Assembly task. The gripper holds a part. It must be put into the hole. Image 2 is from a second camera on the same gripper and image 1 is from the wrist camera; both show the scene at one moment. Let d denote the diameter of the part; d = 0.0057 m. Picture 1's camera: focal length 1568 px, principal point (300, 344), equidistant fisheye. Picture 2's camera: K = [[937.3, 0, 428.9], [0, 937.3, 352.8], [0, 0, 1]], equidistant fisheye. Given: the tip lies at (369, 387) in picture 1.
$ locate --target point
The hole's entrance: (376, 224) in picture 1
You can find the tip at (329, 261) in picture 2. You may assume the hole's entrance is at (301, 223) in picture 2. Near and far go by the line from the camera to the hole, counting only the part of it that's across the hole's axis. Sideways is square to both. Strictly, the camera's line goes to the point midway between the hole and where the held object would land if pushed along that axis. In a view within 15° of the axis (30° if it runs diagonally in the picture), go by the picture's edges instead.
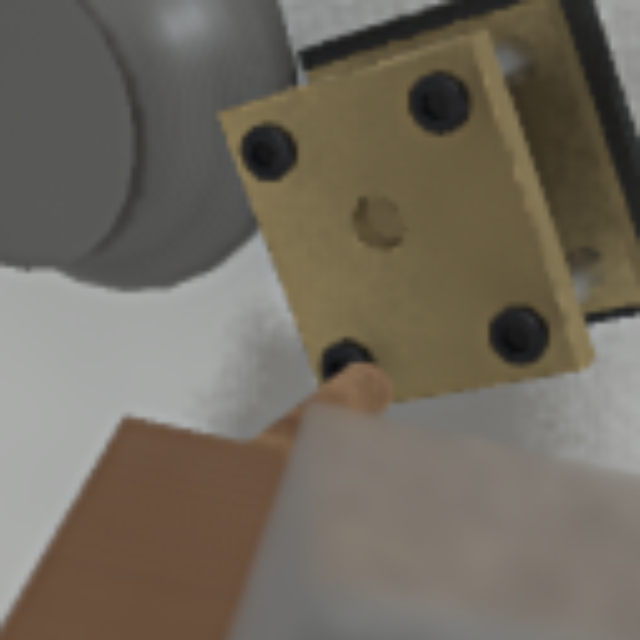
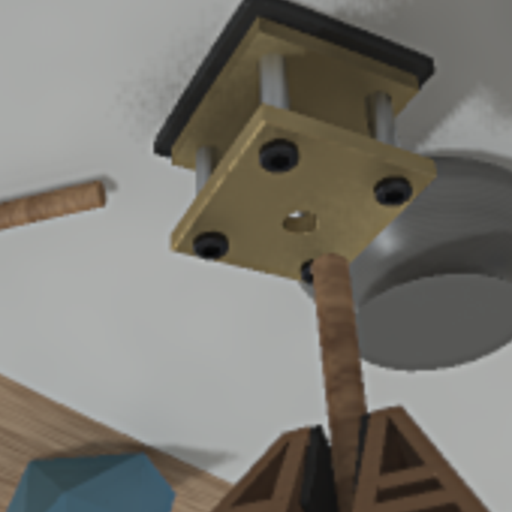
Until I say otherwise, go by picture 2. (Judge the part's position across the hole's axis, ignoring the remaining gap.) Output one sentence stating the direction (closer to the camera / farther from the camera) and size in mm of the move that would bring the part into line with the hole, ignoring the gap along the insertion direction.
Move it 12 mm farther from the camera.
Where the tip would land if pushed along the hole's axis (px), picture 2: (320, 176)
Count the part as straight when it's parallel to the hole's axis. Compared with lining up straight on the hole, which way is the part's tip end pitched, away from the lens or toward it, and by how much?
Toward the lens, 2°
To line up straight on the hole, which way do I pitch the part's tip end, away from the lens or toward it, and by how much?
Away from the lens, 2°
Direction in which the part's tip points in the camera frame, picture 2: [-0.15, -0.88, 0.45]
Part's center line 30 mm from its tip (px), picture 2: (351, 443)
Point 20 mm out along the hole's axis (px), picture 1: (284, 287)
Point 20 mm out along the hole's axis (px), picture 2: (310, 321)
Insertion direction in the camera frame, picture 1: [0.48, -0.37, 0.79]
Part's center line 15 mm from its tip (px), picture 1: (291, 447)
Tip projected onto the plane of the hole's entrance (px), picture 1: (440, 324)
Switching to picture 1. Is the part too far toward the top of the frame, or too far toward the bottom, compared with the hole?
Too far toward the bottom
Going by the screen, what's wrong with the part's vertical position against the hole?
It's low
